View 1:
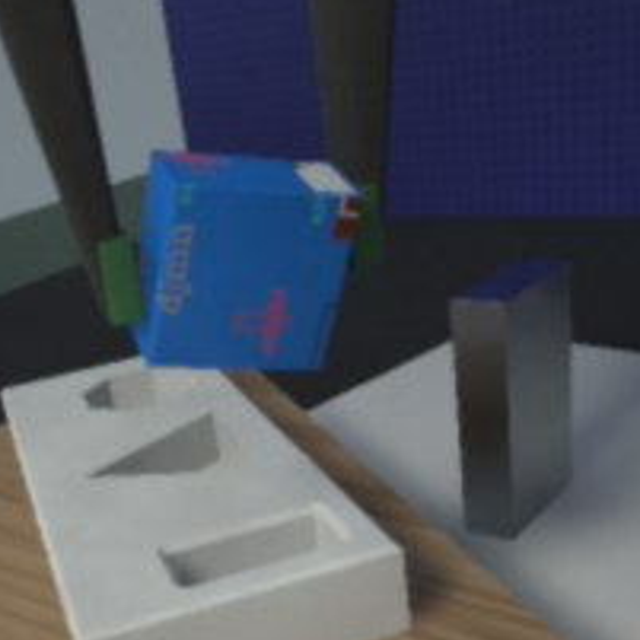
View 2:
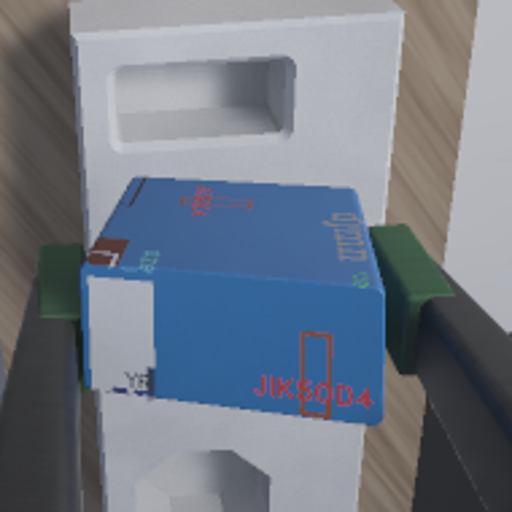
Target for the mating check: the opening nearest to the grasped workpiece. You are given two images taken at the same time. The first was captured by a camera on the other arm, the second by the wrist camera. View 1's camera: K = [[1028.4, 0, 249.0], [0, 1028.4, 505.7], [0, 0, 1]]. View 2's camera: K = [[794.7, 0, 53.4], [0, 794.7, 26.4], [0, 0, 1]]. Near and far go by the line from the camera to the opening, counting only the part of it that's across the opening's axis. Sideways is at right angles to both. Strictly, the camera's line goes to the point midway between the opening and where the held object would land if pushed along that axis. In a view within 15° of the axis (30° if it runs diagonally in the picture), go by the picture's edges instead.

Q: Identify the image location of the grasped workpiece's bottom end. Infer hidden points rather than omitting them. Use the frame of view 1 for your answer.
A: [225, 347]
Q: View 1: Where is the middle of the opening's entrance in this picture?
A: [253, 543]
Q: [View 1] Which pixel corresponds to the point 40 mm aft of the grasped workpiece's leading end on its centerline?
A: [256, 179]
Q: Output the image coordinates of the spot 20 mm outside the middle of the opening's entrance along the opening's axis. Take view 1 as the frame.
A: [241, 472]
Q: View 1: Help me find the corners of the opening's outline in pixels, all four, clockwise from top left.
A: [163, 548], [317, 505], [346, 537], [182, 585]
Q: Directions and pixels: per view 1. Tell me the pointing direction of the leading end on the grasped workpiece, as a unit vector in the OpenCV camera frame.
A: [-0.18, 0.80, 0.58]
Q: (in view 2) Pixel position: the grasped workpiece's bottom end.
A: [239, 232]
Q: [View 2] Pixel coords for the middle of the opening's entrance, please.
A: [201, 105]
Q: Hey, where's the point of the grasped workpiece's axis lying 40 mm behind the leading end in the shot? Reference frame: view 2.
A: [225, 337]
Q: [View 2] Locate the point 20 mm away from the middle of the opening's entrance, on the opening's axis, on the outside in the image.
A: [215, 145]
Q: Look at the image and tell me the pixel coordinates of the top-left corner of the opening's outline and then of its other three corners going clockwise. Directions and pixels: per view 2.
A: [114, 73], [288, 62], [285, 136], [117, 146]
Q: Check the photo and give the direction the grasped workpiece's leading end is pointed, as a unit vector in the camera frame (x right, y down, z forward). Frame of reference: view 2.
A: [0.27, -0.13, 0.95]
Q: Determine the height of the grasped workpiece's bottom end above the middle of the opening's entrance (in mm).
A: 51.7 mm
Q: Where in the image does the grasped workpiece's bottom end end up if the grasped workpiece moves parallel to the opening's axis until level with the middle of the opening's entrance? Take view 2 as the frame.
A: [195, 107]
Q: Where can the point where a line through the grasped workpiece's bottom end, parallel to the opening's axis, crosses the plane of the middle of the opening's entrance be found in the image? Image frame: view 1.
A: [257, 541]
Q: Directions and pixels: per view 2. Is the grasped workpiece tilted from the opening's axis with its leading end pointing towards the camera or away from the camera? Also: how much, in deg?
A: Away, 18.6 deg
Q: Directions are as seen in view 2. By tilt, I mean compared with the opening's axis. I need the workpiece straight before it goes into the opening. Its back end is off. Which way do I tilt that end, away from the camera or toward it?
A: Away from the camera.
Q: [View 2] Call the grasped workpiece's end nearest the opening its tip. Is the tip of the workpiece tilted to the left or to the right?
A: The tip is tilted to the right.
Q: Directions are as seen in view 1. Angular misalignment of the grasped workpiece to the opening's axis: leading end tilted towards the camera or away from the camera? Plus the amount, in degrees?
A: Away, 11.1 deg
